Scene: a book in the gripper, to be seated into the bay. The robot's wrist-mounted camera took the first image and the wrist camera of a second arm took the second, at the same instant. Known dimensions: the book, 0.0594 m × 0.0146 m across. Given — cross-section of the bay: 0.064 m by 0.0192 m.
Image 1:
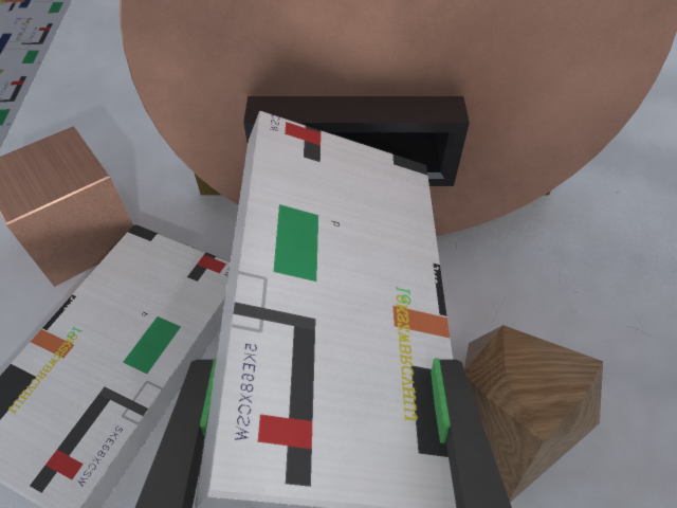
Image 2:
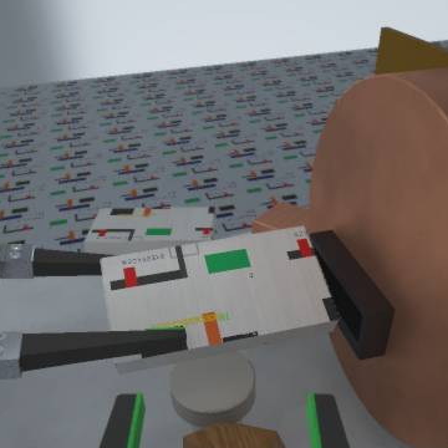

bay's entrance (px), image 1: [355, 156]
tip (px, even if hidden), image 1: [338, 152]
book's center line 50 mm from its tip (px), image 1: [339, 274]
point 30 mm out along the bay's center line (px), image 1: [357, 221]
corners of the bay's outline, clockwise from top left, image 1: [262, 135], [449, 135], [440, 175], [268, 175]
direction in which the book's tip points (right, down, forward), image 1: [0.00, -0.80, 0.59]
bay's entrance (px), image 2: [332, 292]
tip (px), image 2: [319, 277]
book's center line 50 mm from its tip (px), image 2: [229, 293]
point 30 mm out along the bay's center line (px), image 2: [280, 302]
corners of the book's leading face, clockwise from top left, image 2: [305, 227], [340, 319], [334, 329], [301, 240]
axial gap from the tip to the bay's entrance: 6 mm
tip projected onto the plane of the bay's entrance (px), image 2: [329, 275]
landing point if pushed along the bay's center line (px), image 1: [338, 140]
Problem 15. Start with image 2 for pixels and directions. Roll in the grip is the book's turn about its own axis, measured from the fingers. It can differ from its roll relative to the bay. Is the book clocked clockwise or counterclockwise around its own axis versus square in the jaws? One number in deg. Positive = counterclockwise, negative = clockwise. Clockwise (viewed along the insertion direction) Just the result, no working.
-23
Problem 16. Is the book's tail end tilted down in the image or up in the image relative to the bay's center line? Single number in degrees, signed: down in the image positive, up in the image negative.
0
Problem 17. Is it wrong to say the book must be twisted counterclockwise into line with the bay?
No
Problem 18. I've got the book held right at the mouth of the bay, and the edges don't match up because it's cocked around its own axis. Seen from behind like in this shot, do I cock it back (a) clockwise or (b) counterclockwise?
b
